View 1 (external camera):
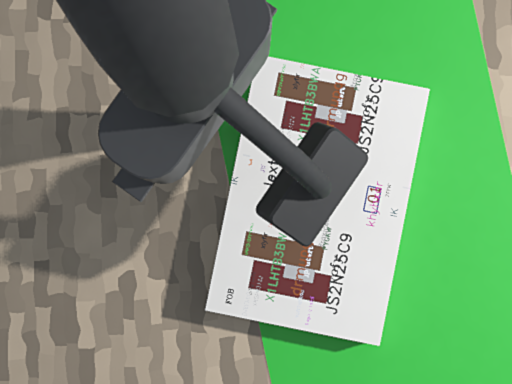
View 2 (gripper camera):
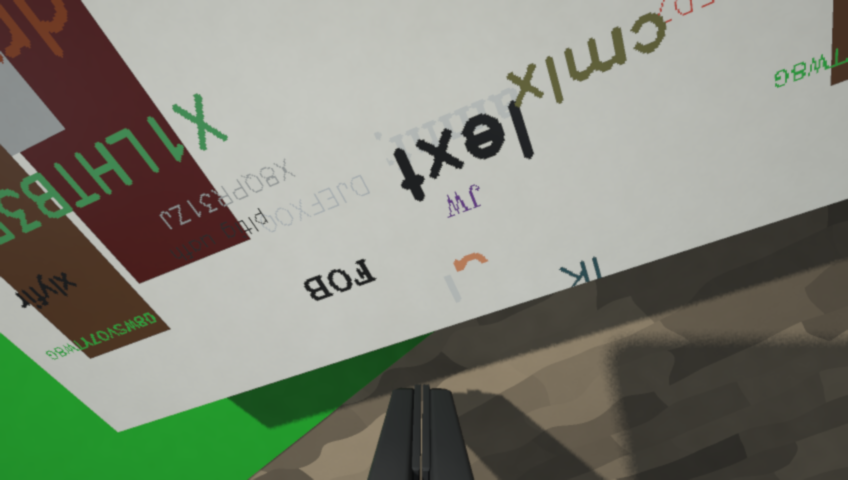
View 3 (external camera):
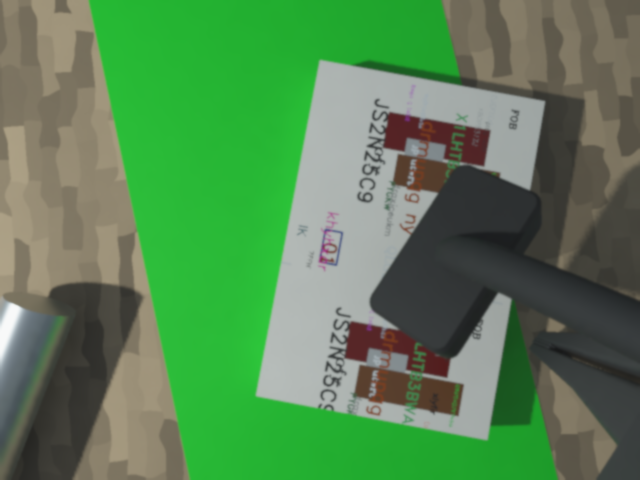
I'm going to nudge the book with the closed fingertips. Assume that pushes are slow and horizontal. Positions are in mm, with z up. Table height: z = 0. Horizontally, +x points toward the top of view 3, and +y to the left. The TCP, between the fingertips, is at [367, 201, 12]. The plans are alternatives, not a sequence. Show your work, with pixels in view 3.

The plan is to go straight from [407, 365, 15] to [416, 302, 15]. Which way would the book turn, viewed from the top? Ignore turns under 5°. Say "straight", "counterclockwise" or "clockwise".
Center of mass: [399, 247]
Path: [244, 272] to [360, 256]
Looking along the push, its line passes 2 mm right of the center of mass.
That leaves almost no lever to turn it.
Answer: straight

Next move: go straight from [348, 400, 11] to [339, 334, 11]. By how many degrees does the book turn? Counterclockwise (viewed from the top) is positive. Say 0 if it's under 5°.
Center of mass: [399, 247]
Path: [182, 380] to [301, 397]
Looking along the push, its line passes 89 mm right of the center of mass.
Pushing on the right turns it counterclockwise.
Answer: 12

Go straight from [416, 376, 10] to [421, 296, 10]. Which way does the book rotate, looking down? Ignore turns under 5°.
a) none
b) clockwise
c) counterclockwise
Center of mass: [399, 247]
Path: [227, 257] to [370, 247]
Looking along the push, its line passes 1 mm left of the center of mass.
That leaves almost no lever to turn it.
Answer: a

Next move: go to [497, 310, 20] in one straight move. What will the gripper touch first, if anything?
Path of the gripper's tip: [543, 346] to [345, 108]
Height above the table: 12 mm to 20 mm
After 22 mm, a finger hits the book at [512, 325].
Answer: The book
